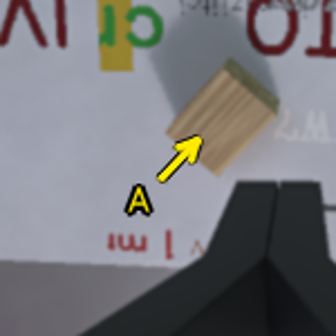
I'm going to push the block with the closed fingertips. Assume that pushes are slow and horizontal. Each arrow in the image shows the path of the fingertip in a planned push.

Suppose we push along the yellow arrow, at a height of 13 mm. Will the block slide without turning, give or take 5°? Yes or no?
Yes
